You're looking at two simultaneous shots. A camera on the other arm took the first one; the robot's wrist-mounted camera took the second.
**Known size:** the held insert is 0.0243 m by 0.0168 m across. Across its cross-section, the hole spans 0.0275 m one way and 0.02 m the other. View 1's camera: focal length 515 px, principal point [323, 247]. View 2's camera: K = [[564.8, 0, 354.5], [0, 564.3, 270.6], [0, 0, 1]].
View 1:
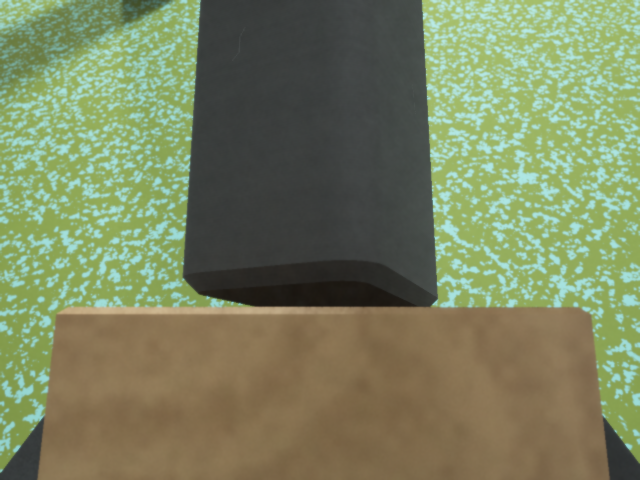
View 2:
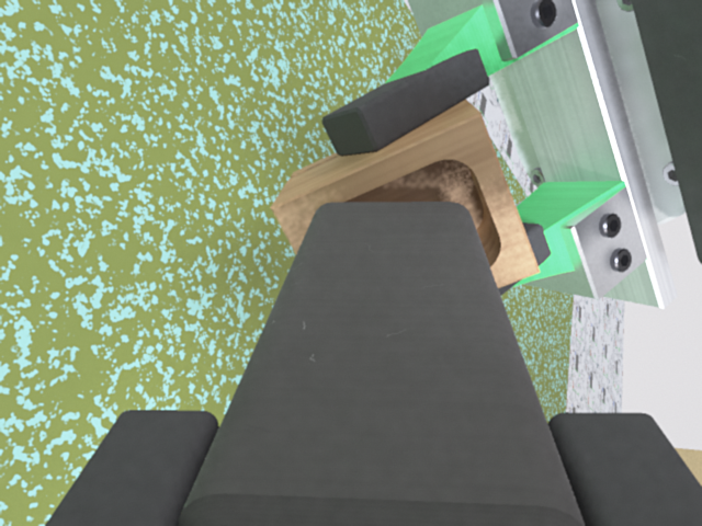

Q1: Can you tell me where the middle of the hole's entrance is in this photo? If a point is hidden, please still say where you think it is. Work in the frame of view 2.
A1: [406, 241]
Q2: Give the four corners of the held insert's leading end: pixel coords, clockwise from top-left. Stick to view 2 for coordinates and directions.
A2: [320, 207], [464, 207], [459, 292], [324, 291]
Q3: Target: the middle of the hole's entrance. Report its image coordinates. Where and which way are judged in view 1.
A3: [323, 327]
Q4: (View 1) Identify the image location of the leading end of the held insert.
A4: [326, 303]
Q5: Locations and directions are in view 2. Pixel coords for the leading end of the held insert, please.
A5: [391, 251]
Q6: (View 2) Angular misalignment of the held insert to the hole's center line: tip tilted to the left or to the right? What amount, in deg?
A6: 1° right
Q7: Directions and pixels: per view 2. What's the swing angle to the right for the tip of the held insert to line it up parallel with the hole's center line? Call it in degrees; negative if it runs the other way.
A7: -1
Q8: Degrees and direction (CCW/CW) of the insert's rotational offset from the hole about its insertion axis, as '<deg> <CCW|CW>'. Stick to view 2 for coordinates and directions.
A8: 24 CW
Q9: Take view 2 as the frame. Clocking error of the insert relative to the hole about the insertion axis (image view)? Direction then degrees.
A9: CW 24 deg
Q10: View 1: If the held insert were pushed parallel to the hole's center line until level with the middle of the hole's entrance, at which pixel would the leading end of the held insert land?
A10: [326, 329]
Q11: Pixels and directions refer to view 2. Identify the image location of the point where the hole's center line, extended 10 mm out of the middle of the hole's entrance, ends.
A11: [408, 265]
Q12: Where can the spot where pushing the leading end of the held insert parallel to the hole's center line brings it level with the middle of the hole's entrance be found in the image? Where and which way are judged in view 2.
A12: [391, 245]
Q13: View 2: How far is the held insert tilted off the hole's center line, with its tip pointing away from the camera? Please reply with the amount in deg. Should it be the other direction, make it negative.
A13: 0
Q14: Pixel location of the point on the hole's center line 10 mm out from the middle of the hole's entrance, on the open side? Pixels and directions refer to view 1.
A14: [323, 215]
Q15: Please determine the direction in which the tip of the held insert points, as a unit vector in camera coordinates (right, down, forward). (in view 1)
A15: [0.00, 0.97, -0.23]
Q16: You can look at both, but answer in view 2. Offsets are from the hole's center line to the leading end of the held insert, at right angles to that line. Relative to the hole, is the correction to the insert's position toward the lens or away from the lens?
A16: Toward the lens
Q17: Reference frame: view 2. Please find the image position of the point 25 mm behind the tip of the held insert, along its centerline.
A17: [388, 330]
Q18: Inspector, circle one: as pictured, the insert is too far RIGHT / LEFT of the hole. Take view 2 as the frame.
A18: Left
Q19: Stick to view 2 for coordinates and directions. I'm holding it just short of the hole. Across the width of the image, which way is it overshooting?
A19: To the left.
